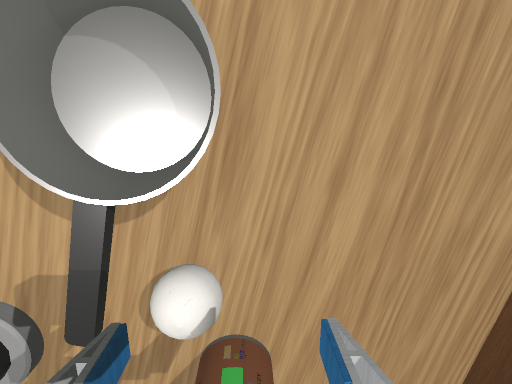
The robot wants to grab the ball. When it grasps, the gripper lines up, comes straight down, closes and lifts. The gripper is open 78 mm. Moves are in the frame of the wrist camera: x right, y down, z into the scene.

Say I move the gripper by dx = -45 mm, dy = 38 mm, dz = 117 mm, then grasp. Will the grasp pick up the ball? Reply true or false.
true

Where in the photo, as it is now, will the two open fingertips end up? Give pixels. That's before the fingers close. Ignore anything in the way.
(138, 311) and (234, 309)

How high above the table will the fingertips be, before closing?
36 mm

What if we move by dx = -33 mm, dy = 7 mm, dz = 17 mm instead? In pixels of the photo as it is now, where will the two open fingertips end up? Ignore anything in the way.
(74, 335) and (242, 331)

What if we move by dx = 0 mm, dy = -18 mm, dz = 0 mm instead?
(129, 295) and (320, 292)

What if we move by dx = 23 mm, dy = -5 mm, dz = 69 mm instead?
(211, 277) and (330, 274)

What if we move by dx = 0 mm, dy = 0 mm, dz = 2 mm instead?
(130, 336) and (318, 332)

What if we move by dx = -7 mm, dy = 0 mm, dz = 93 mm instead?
(176, 273) and (282, 271)

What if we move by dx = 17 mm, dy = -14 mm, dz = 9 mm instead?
(177, 297) and (354, 294)
